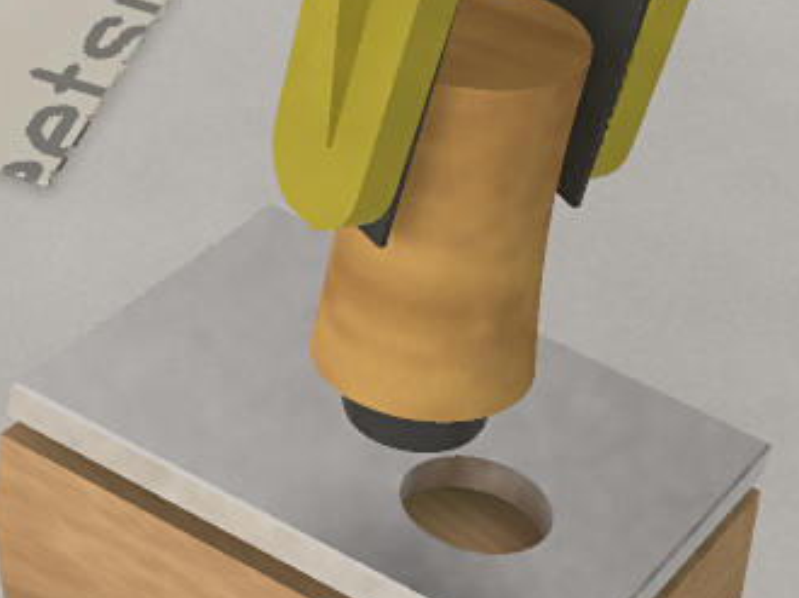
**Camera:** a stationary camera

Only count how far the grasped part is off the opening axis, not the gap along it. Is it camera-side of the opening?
Yes.
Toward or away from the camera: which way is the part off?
Toward the camera
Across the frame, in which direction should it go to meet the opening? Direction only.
right
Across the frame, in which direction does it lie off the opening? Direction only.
left
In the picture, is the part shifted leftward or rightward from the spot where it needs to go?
It's shifted leftward.
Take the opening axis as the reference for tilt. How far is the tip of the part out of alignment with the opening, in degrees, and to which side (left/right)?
4 degrees, right
